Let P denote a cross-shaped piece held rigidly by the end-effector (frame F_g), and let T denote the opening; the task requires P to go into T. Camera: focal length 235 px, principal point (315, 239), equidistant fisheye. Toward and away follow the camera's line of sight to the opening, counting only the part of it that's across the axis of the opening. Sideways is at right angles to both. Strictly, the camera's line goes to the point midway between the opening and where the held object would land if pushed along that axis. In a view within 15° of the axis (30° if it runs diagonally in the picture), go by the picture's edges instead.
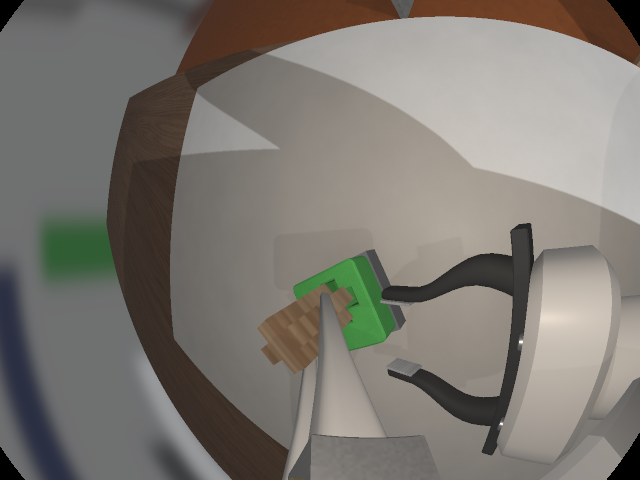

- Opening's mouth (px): (335, 303)
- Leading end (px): (333, 304)
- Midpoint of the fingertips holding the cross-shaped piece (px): (317, 317)
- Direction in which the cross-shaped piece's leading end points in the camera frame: [0.51, -0.15, 0.85]
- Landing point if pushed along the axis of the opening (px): (335, 303)
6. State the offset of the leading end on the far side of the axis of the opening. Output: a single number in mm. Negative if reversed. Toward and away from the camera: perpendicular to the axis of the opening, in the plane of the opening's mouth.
0.0
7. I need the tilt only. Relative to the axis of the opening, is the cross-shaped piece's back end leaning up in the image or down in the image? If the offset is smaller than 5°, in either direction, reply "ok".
Down
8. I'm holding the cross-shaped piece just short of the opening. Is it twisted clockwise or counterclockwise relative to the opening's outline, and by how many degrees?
Counterclockwise, 16 degrees.
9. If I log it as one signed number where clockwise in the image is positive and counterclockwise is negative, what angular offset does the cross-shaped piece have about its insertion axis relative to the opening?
-16°
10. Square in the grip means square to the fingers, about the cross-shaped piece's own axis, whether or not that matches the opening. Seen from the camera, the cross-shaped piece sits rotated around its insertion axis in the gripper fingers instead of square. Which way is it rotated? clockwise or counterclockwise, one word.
clockwise
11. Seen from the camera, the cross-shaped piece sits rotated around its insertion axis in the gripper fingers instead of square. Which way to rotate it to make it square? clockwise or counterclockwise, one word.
counterclockwise
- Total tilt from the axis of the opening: 8°
